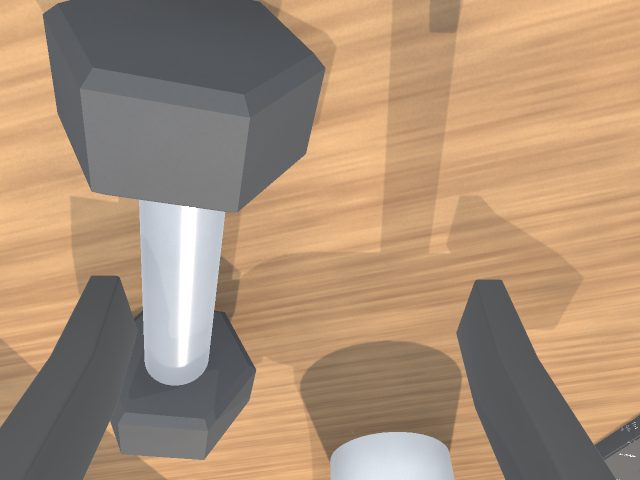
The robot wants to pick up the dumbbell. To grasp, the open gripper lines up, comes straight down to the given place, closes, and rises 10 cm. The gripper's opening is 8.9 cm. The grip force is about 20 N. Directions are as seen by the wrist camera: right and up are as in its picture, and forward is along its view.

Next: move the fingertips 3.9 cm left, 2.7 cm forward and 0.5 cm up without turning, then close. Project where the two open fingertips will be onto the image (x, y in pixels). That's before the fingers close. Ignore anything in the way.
(34, 277) and (318, 280)

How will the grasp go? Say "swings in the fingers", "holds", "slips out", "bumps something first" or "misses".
slips out

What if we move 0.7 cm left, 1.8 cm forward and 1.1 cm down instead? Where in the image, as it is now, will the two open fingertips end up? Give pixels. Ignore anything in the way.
(127, 335) and (424, 337)
